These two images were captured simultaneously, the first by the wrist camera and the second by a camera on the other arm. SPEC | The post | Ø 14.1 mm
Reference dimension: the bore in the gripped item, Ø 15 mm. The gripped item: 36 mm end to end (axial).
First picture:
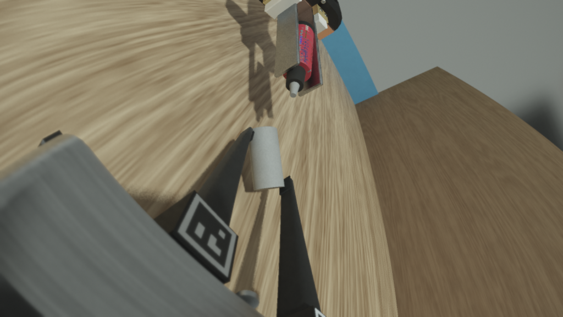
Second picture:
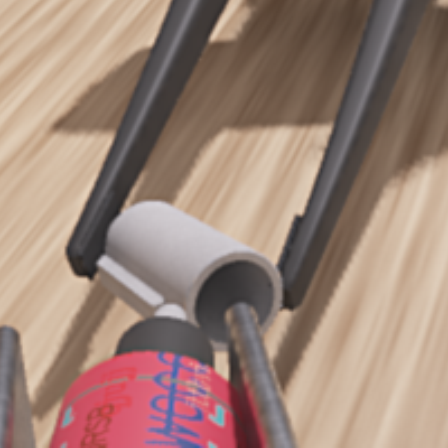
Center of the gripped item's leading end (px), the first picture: (262, 130)
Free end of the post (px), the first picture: (293, 95)
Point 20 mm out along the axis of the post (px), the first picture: (290, 116)
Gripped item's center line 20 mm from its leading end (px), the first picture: (265, 162)
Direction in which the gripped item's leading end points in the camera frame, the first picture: [-0.13, -0.98, 0.16]
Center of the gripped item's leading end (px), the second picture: (235, 302)
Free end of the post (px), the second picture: (170, 317)
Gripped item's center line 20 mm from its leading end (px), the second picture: (183, 269)
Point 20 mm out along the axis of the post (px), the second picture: (179, 252)
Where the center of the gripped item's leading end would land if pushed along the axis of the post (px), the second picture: (231, 403)
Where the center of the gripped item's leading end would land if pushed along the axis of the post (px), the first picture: (269, 97)

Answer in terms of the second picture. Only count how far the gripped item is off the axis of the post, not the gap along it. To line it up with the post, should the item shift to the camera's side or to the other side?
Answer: the camera's side

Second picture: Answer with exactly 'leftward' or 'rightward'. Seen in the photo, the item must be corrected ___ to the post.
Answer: leftward

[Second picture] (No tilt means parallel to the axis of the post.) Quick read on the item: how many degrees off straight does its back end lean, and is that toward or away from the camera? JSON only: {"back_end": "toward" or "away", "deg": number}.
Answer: {"back_end": "away", "deg": 11}

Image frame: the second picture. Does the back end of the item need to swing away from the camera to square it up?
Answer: No

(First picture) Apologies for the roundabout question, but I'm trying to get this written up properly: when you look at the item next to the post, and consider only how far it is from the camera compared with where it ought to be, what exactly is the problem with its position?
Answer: It's too far from the camera

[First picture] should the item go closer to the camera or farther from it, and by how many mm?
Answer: closer to the camera, 6 mm
